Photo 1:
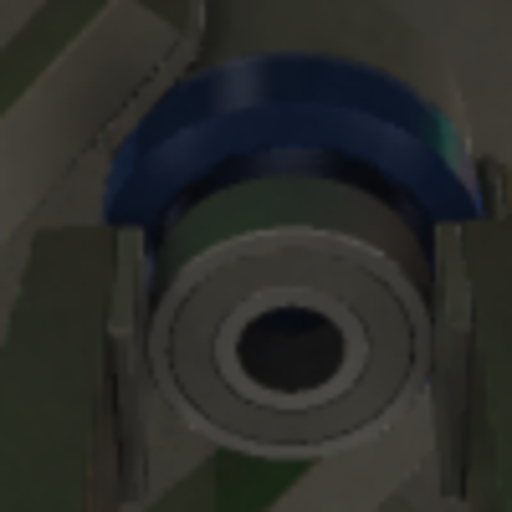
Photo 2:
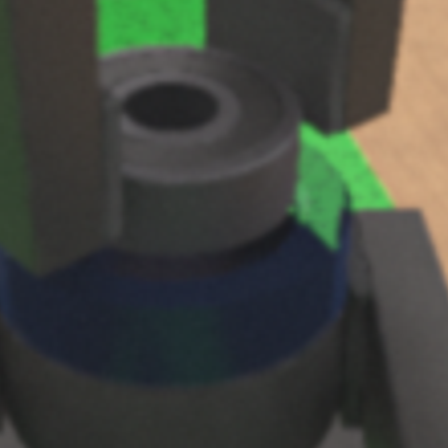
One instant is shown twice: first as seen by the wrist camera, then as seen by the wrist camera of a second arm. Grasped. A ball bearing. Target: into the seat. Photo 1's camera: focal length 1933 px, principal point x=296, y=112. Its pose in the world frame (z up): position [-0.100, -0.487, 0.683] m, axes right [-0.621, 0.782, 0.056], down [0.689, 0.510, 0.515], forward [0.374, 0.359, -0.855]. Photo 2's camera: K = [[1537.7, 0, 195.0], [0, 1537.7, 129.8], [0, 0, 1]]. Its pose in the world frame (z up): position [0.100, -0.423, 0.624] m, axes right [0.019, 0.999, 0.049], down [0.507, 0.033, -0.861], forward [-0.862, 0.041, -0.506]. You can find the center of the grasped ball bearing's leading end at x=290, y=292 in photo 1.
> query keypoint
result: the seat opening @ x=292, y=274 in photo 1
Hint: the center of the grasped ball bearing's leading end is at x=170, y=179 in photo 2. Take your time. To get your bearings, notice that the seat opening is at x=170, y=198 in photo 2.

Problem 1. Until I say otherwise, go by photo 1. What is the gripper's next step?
It's lined up and straight, so slide it straight in.
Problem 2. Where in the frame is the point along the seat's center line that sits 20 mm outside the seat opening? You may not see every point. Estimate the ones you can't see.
x=296, y=416
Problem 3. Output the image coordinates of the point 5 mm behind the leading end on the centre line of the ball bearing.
x=290, y=327
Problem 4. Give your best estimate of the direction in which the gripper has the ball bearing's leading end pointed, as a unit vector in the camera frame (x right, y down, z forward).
[-0.01, -0.52, 0.86]
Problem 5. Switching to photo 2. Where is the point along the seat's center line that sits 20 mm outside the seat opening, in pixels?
x=169, y=12
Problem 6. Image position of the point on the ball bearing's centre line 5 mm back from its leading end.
x=170, y=134
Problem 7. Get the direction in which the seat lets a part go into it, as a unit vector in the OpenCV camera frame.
[0.00, 0.86, 0.51]
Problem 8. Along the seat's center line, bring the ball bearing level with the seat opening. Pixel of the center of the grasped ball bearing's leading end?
x=170, y=200
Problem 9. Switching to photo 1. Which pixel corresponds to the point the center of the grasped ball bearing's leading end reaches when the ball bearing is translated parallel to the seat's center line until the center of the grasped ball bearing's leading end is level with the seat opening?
x=290, y=276
